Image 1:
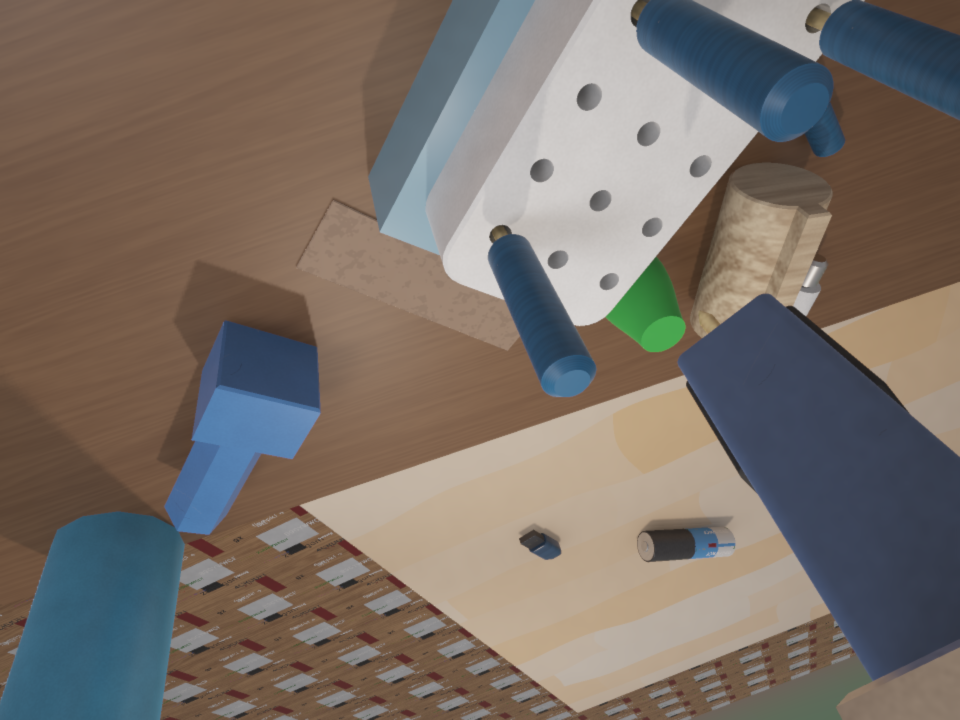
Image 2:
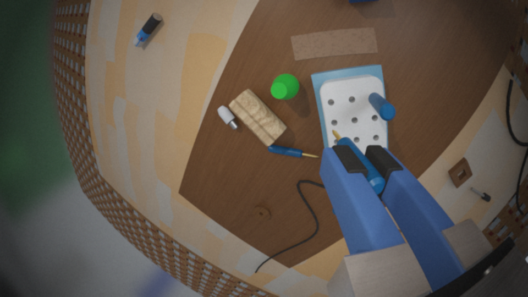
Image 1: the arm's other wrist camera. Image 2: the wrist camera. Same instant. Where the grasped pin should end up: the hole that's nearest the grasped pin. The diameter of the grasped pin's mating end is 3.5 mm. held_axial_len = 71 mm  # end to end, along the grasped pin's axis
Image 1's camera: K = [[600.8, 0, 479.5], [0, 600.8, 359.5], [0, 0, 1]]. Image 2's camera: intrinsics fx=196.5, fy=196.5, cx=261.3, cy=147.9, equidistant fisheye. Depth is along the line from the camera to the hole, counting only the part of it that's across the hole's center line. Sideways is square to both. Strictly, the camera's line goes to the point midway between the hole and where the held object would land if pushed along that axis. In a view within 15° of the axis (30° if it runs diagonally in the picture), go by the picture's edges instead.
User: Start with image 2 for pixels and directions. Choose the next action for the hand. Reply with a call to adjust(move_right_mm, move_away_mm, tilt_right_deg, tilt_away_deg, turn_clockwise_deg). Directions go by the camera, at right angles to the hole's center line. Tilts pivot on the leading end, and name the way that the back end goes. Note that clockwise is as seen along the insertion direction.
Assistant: adjust(1.4, 4.3, -20, -3, 0)
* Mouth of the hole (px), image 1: (652, 227)
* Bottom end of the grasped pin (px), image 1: (699, 311)
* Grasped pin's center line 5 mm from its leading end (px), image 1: (706, 319)
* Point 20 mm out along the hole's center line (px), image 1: (686, 268)
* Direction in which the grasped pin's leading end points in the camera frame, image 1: [0.00, -0.46, 0.89]
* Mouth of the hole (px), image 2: (334, 122)
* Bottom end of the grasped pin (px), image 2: (332, 129)
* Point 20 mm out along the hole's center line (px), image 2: (334, 130)
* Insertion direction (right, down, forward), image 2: [0.34, -0.42, 0.84]
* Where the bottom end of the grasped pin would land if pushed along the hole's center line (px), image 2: (332, 118)
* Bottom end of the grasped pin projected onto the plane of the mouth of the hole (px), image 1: (643, 241)
